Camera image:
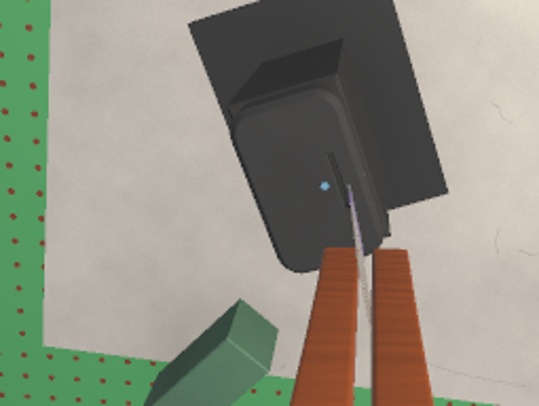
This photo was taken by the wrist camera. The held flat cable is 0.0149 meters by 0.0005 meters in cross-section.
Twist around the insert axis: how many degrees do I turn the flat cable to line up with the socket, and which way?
6.5°, counterclockwise
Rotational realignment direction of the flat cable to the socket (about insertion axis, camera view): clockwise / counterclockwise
counterclockwise
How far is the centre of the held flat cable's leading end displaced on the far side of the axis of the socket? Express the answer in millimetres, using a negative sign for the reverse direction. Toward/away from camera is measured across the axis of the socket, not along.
2.7
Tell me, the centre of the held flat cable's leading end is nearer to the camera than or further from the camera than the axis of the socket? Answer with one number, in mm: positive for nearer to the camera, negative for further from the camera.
-2.7
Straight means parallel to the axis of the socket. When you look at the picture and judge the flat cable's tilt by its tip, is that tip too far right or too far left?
The tip is too far left.
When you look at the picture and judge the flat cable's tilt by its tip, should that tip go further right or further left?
The tip should go further right.
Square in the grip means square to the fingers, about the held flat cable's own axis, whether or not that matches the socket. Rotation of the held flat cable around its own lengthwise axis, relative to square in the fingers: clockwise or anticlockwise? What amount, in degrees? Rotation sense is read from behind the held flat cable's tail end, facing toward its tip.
11.9° anticlockwise
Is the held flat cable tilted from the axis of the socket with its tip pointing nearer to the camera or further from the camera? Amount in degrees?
1.4° further
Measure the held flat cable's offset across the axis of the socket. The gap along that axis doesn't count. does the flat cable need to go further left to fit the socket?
yes
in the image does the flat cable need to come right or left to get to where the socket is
left
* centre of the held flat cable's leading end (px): (354, 212)
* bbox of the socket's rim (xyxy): [326, 153, 350, 209]
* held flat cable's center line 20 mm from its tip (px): (360, 256)
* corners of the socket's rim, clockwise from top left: (326, 154), (332, 153), (350, 207), (345, 209)
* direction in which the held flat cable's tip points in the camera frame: [-0.08, -0.24, 0.97]
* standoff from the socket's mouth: 11.5 mm
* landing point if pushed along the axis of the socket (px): (355, 191)
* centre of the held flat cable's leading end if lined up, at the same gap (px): (337, 201)
